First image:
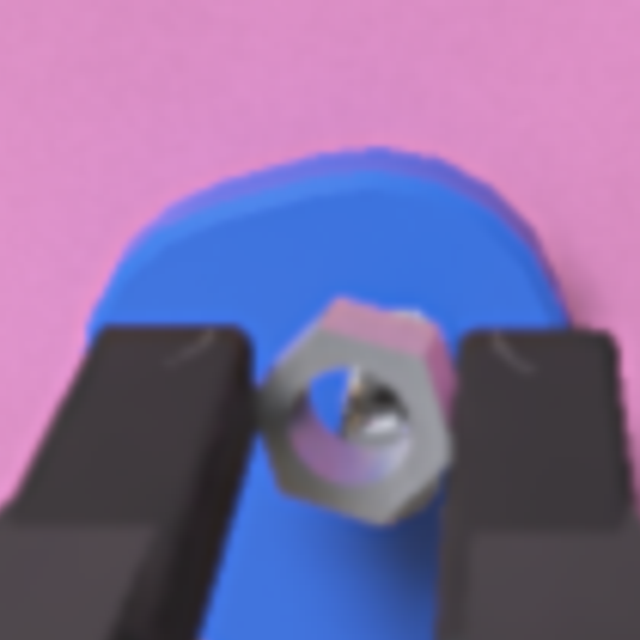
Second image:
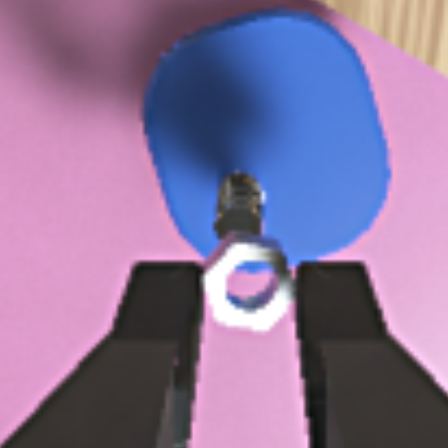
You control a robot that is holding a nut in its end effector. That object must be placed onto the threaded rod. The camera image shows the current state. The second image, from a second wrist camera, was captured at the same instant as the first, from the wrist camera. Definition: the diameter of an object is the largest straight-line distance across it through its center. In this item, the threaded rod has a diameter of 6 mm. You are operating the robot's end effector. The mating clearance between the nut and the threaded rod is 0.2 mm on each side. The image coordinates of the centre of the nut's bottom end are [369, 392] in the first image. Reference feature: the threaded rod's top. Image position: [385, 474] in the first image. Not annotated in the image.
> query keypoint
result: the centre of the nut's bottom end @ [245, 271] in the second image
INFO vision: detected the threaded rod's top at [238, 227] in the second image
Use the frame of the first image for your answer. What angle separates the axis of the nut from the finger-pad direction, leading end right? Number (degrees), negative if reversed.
7.4

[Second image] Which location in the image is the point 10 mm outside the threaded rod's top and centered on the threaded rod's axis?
[238, 252]

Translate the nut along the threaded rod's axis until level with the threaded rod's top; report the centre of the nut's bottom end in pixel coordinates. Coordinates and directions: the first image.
[370, 386]

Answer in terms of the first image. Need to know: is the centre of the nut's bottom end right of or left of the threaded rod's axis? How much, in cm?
left, 0.2 cm

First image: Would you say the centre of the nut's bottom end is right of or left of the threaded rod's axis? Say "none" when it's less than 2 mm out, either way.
none

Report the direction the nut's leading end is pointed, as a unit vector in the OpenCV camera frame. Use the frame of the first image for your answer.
[0.14, -0.30, 0.94]

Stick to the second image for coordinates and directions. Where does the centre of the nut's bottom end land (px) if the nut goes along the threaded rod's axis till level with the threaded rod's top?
[245, 269]

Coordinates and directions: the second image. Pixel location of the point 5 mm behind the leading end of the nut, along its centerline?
[251, 286]

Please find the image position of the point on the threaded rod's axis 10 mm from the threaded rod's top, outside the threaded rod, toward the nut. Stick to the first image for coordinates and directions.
[373, 557]

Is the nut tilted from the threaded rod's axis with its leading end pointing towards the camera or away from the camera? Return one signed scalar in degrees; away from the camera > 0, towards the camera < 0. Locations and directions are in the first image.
0.8

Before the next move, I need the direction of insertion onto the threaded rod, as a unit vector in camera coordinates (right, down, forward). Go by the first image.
[0.01, -0.33, 0.94]

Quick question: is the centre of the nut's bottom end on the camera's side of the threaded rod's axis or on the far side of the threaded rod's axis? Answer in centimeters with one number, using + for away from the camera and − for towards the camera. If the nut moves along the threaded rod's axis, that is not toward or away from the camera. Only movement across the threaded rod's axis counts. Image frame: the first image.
-0.5

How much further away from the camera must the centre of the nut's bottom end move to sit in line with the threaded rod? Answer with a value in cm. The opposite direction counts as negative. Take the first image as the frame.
0.5

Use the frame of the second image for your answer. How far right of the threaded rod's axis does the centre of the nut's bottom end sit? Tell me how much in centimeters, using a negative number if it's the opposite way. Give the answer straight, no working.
0.1
